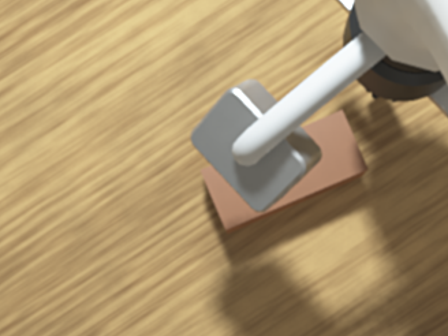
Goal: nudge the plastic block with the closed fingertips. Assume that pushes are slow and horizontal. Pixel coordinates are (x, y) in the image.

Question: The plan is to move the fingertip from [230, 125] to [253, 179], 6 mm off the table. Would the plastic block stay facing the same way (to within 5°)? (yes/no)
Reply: no
